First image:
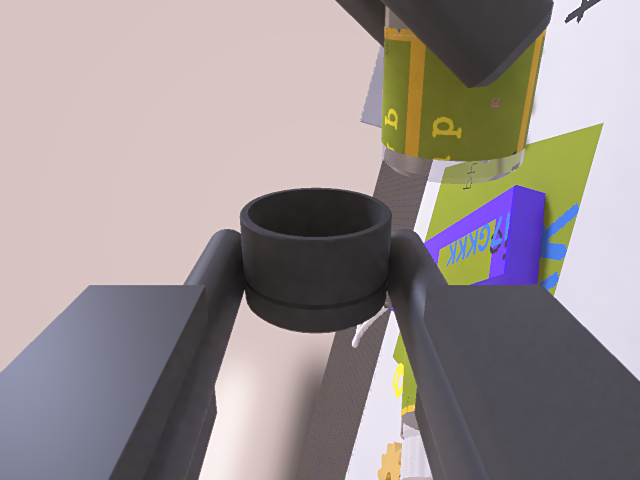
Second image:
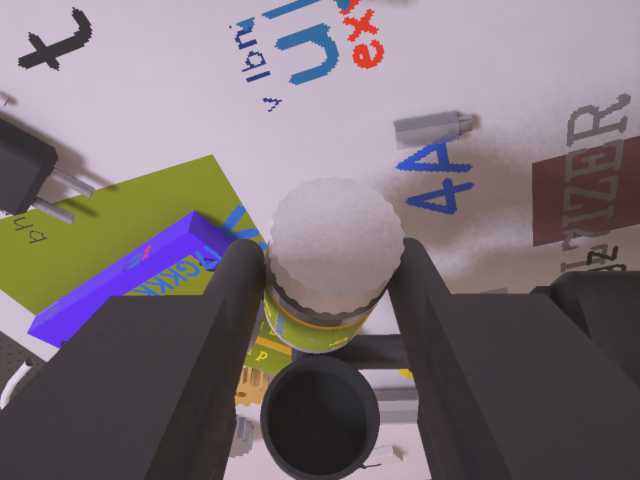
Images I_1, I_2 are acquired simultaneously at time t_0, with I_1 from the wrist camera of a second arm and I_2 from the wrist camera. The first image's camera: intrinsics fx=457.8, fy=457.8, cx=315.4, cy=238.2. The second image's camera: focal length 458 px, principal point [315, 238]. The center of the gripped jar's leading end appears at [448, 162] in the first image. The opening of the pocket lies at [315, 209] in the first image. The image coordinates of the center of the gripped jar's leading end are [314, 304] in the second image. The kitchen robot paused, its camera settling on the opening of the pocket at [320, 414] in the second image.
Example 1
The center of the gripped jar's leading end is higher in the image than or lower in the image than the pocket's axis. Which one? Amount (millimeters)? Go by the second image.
32.3 mm higher
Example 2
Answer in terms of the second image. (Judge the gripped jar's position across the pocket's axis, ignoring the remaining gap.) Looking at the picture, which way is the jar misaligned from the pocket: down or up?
Up
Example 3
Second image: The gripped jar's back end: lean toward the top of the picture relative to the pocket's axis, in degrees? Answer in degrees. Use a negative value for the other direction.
-2
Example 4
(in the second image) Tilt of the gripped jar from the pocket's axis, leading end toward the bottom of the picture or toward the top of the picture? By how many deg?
2° up
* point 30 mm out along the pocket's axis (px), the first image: [315, 83]
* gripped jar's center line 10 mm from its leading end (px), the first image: [452, 121]
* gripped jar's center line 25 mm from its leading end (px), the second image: [324, 275]
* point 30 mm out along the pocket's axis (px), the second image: [326, 397]
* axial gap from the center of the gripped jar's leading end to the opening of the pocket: 11.5 mm
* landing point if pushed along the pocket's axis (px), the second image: [313, 316]
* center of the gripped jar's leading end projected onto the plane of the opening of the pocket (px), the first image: [443, 207]
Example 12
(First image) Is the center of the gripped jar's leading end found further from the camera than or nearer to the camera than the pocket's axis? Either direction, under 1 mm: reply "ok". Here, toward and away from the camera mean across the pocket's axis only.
further
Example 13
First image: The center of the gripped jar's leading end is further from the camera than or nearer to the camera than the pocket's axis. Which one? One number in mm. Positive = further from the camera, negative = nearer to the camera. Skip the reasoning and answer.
6.7
